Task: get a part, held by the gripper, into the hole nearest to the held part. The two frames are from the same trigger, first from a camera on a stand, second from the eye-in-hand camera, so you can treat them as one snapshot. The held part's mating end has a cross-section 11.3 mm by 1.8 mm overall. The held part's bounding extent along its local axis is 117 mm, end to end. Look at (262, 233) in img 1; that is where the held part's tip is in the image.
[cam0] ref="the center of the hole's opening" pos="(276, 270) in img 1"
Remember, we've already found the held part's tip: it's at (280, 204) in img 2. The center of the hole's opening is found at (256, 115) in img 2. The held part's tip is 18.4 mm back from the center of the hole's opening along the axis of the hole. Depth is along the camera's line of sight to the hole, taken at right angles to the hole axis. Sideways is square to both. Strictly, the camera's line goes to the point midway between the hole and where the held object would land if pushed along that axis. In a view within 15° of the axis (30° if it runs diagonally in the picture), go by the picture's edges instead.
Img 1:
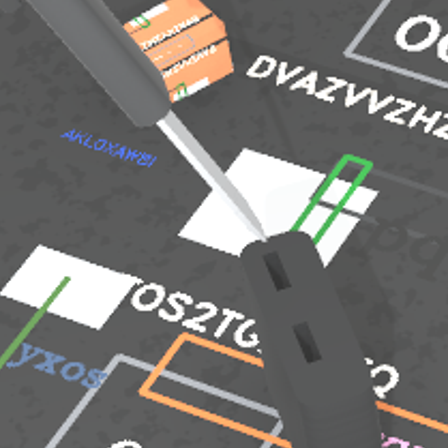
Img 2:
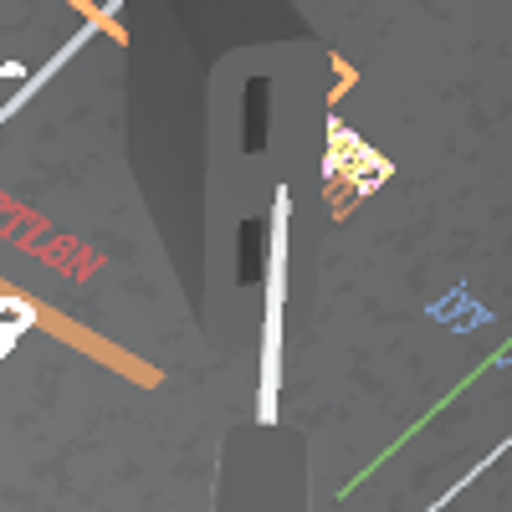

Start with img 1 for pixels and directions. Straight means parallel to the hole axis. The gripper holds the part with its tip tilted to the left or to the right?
The tip is tilted to the right.
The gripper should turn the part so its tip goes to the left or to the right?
So the tip goes to the left.
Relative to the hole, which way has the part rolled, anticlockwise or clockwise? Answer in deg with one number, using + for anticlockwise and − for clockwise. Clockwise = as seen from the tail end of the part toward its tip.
-2.7
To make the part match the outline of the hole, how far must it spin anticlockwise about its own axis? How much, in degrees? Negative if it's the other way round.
+2.7
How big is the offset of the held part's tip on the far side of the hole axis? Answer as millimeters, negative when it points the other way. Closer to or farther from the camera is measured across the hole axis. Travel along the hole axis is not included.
-3
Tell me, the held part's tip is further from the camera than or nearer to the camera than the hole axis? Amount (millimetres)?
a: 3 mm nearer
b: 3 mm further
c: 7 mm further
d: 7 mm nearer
a
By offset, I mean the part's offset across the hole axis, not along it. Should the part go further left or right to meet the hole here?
right
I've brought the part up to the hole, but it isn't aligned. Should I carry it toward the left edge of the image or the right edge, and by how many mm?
The right edge, 2 mm
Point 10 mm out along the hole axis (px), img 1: (271, 244)
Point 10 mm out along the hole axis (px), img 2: (277, 151)
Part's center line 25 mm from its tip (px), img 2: (273, 313)
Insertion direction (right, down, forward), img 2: [-0.36, -0.52, 0.77]
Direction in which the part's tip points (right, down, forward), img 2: [-0.01, -0.49, 0.87]
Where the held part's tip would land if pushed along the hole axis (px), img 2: (241, 134)
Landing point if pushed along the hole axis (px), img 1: (272, 281)
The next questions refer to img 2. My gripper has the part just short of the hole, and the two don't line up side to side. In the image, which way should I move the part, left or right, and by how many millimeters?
Right, 3 mm
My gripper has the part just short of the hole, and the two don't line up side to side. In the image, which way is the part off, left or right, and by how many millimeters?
Left, 3 mm
